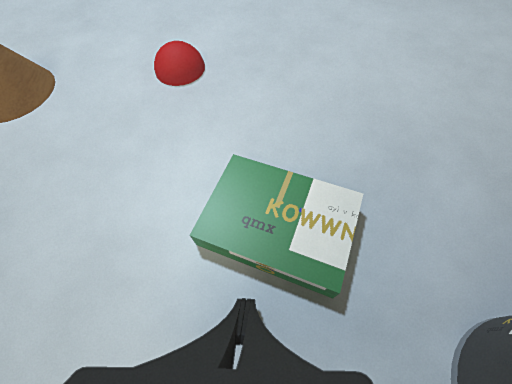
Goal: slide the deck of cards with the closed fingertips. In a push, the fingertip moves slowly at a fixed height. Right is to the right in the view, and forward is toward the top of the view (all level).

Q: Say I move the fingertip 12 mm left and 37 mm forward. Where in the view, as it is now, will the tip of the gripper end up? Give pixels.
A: [226, 233]

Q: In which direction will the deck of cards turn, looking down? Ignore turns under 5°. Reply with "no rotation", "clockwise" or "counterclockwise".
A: clockwise
